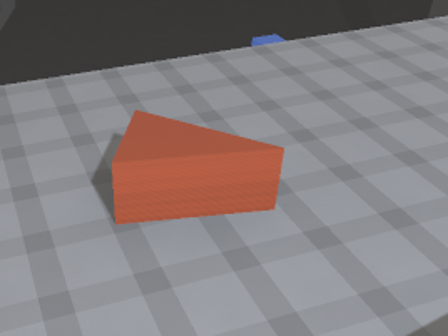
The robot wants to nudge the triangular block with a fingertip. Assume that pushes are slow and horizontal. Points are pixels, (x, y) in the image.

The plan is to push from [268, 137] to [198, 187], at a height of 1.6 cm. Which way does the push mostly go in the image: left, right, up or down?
left

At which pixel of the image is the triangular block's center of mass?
[175, 169]

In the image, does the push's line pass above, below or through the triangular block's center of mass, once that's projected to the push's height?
Below it

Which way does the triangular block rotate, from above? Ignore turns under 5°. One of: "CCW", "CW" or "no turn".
CW
